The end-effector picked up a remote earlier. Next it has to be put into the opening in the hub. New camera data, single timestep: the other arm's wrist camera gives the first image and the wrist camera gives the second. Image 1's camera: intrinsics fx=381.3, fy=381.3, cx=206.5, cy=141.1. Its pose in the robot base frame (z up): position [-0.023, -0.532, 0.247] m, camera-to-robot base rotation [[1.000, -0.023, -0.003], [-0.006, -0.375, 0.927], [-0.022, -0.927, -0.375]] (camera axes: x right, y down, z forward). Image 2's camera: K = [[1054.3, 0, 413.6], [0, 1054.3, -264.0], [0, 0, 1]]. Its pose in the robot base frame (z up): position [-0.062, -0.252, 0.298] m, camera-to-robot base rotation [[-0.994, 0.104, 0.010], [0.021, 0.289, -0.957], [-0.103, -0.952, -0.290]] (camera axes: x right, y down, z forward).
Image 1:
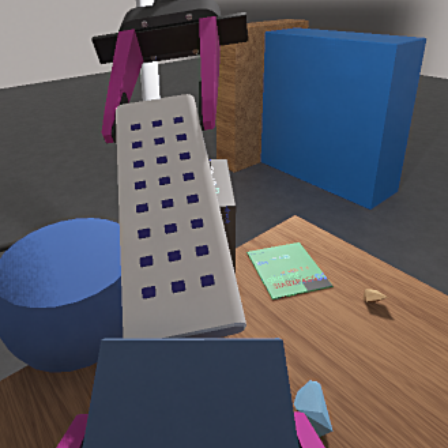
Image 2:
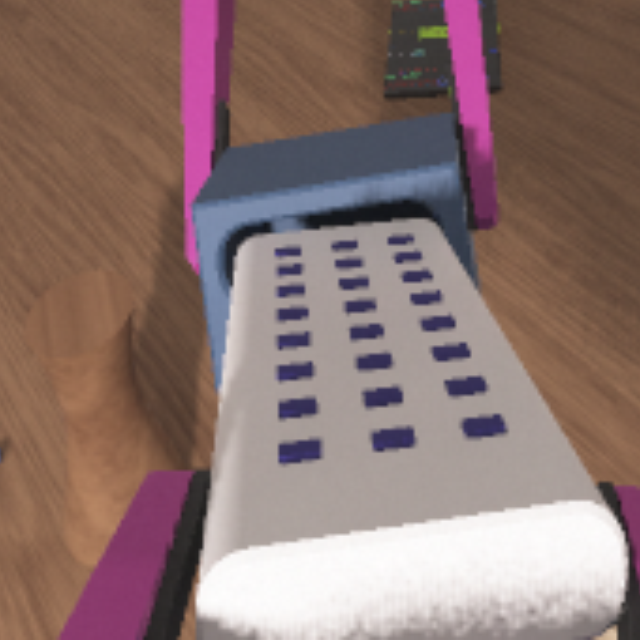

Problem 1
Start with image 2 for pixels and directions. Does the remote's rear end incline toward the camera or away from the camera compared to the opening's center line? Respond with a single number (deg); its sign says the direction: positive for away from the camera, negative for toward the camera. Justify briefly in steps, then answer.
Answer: Leading end at (341, 257)
50 mm back along its center line: (360, 343)
If it were straight, that would be at (314, 383)
The difference has a component of 46.7 px toward the camera
At about 6.38 px/mm, that's 46.7 / 6.38 = 7.3 mm
Its rear end leans asin(7.3 / 50) = 8° that way, so its leading end points away from the camera
Final answer: -8
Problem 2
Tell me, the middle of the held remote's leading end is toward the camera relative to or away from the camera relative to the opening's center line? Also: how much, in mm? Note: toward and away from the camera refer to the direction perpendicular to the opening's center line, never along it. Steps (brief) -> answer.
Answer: Image 2: leading end at (341, 257), opening at (331, 252)
Image 1: leading end at (186, 340), opening at (193, 352)
Let g be the gap along the axis, d the offset away from image 2's camera, and s the offset to the right in image 2
s ≈ 2.3 mm
In image 2 it looks 0.5 mm out along the axis: 0.37 g + 0.93 d - 0.01 s = 0.5
In image 1 it looks 3.6 mm out along the axis: 0.95 g - 0.28 d - 0.11 s = 3.6
Solving: g = 3.8 mm, d = -0.9 mm
Final answer: toward, 0.9 mm
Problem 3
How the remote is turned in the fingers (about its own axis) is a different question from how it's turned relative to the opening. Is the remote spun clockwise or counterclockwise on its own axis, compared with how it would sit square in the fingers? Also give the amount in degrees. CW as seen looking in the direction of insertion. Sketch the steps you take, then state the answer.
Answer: Across its leading end, its midline runs from (239, 268) to (439, 247)
Square in the fingers, that would run from (239, 258) to (440, 257)
So it's rolled about 6° counterclockwise
Final answer: counterclockwise, 6 degrees
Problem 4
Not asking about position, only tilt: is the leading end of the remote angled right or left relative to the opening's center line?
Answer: left
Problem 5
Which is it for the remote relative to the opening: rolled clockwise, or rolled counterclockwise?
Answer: clockwise
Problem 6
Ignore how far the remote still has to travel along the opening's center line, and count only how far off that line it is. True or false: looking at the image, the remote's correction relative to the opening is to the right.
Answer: False
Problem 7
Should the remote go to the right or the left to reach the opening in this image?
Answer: The left
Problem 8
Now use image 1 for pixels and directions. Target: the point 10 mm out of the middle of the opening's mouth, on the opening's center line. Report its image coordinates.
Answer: (193, 322)
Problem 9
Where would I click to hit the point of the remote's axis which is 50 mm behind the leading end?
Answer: (170, 217)
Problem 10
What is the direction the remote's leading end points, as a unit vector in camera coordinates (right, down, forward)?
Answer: [0.18, 0.75, -0.64]
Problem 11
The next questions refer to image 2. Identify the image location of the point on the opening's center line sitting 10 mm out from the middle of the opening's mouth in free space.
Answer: (326, 272)
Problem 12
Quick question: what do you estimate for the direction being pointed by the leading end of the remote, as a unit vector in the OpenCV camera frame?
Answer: [-0.13, 0.20, 0.97]
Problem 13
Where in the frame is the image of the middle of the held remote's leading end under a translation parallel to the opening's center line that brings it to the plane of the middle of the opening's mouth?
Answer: (342, 250)
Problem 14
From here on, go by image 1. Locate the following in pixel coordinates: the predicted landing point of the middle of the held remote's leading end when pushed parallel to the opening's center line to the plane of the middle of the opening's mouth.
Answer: (186, 352)
